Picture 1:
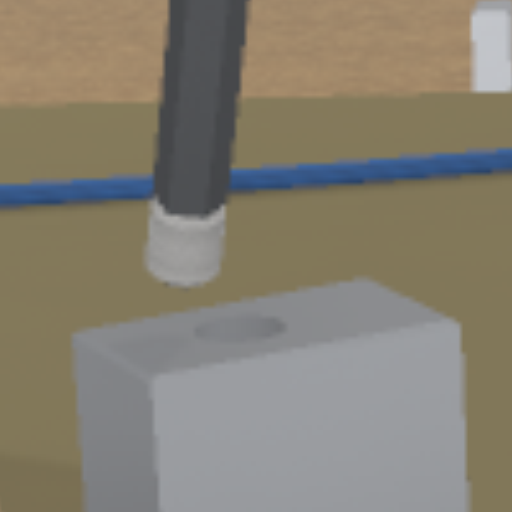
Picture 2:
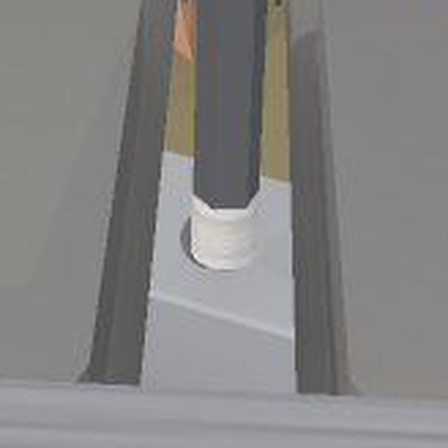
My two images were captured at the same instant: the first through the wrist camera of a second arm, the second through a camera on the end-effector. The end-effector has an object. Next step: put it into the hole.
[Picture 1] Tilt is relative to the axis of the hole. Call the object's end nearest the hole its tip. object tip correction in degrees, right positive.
8
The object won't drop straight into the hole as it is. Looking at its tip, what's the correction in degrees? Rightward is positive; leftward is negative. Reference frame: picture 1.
+8°
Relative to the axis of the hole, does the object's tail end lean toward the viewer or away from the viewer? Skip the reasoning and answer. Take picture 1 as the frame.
Toward
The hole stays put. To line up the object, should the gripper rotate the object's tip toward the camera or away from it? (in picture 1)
Rotate the tip 20° toward the camera.
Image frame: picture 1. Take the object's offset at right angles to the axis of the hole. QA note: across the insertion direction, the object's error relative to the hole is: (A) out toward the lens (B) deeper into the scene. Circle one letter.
B
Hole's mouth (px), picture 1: [240, 328]
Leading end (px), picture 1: [182, 272]
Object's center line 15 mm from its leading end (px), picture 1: [195, 143]
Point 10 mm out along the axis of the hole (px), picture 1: [233, 229]
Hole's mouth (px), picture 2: [218, 235]
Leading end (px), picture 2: [223, 256]
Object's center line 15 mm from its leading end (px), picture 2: [227, 142]
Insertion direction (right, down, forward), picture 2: [0.15, 0.70, 0.70]
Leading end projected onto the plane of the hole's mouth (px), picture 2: [228, 281]
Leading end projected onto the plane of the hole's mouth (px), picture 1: [185, 322]
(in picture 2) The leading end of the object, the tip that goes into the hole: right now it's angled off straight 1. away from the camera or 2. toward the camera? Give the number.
2
